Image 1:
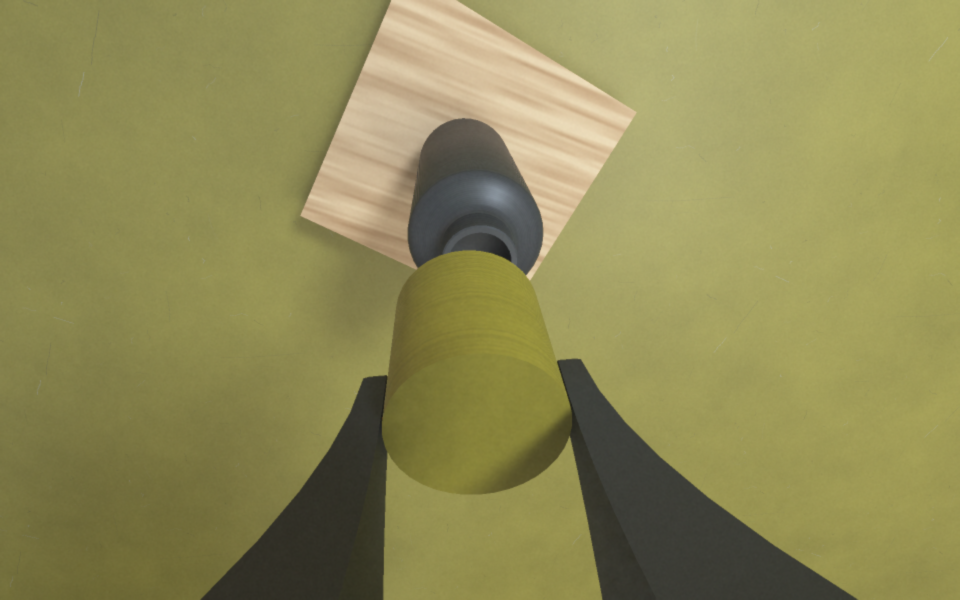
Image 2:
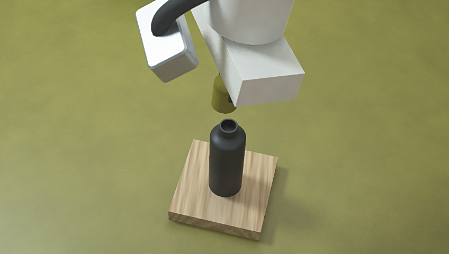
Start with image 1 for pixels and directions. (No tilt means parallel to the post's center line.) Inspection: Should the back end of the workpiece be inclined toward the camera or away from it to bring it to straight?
The back end should be inclined 4.2° toward the camera.

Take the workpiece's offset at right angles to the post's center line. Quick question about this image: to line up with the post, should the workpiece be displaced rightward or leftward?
It should be displaced rightward.

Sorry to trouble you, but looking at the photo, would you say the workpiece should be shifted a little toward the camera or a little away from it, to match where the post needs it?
away

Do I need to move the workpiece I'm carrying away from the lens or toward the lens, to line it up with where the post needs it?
I need to move it away from the lens.
